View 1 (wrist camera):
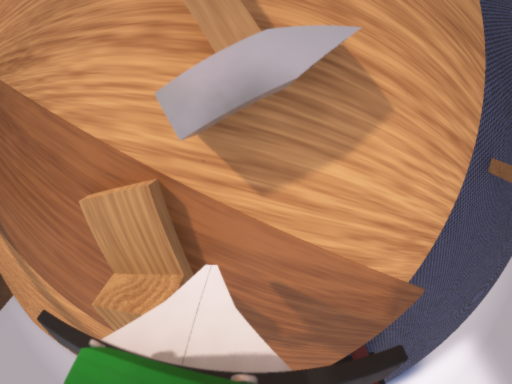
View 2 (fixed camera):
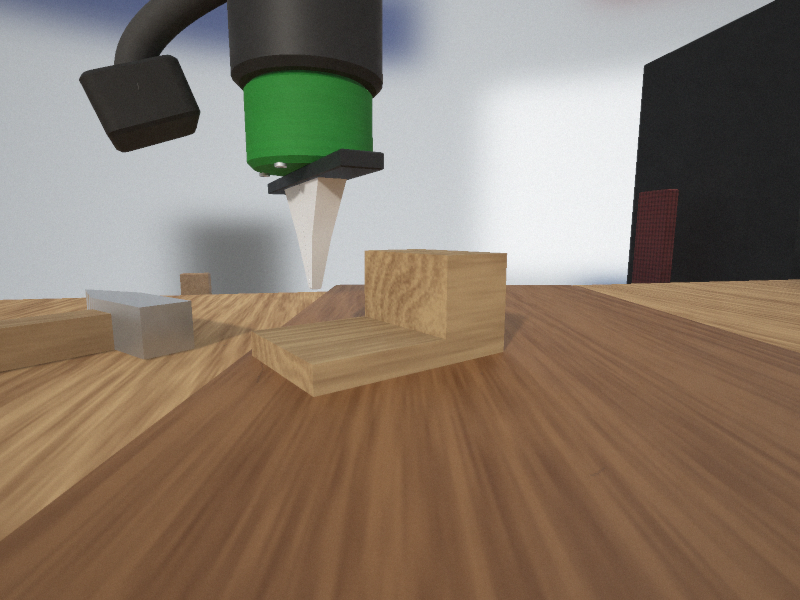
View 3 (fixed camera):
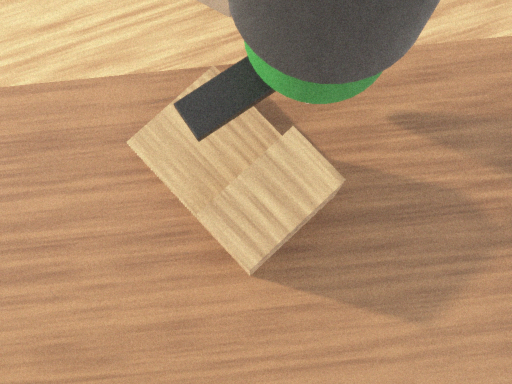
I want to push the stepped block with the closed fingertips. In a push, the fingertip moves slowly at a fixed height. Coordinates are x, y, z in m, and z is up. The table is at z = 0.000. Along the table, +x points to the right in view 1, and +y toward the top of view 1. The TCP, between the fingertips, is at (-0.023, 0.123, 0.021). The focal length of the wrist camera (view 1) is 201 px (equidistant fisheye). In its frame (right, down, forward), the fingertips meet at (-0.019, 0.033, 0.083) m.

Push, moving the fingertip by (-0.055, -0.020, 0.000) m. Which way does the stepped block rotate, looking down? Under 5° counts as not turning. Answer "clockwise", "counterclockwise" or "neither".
neither

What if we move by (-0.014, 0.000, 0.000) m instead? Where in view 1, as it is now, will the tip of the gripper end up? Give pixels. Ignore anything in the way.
(182, 265)

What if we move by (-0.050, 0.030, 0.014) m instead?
(83, 217)
